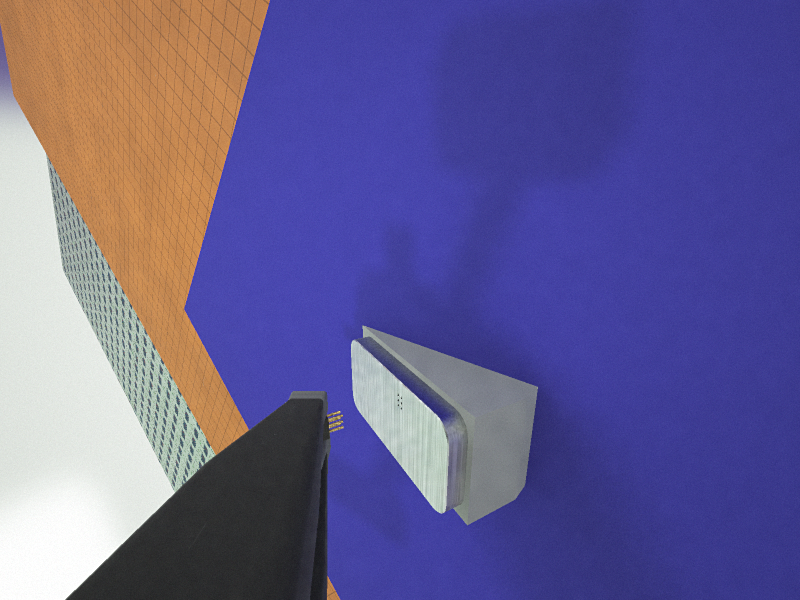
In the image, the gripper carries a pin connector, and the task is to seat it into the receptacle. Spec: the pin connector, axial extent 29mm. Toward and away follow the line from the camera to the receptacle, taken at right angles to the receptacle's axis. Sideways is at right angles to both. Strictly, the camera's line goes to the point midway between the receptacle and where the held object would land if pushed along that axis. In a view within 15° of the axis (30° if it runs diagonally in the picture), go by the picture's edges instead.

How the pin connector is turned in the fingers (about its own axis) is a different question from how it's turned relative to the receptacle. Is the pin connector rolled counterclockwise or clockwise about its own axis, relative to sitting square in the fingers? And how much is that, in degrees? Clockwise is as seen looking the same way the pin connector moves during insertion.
Can't tell exactly from this view: probably between 21° clockwise and 7° counterclockwise. A closer look or another angle would help.
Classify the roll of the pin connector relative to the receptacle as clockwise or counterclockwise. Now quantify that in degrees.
Hard to tell from this view: somewhere between 12° clockwise and 16° counterclockwise. A closer look or another angle would help.
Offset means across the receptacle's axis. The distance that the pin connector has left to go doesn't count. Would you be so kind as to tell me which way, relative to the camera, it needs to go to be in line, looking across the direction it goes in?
Away from the camera
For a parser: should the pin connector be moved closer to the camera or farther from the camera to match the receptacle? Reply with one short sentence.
It should be moved farther from the camera.
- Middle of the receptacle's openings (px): [399, 401]
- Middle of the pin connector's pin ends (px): [341, 419]
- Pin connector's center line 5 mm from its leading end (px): [328, 423]
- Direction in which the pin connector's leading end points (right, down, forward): [0.87, -0.16, 0.46]
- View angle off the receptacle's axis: 66°
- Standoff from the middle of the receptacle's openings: 28.1 mm
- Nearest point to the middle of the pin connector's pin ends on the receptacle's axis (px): [337, 422]
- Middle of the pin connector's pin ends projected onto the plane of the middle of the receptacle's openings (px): [406, 398]
